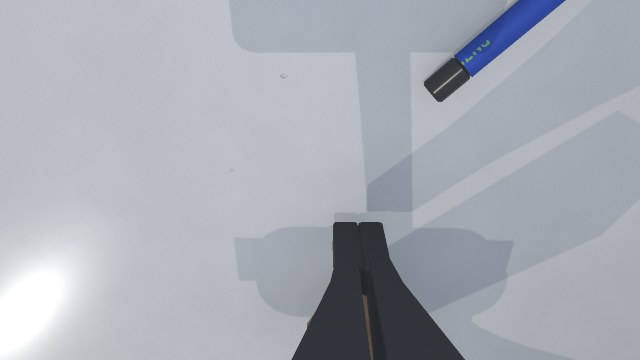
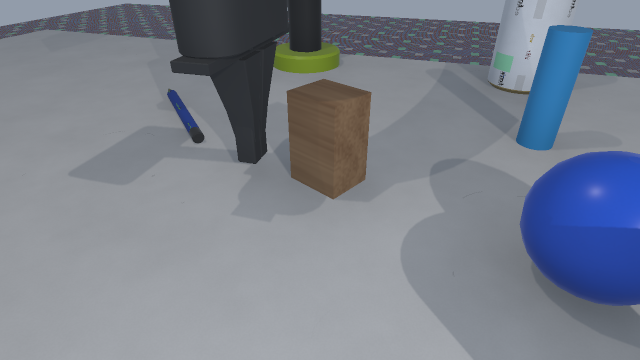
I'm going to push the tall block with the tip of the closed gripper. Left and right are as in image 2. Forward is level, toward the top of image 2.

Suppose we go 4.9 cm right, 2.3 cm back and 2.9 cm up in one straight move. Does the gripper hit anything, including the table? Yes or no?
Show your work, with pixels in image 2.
Path of the gripper's tip: [253, 156] to [322, 133]
Height above the table: 1.0 cm to 3.8 cm
After 2.5 cm, a finger hits the tall block at [291, 89].
Answer: Yes
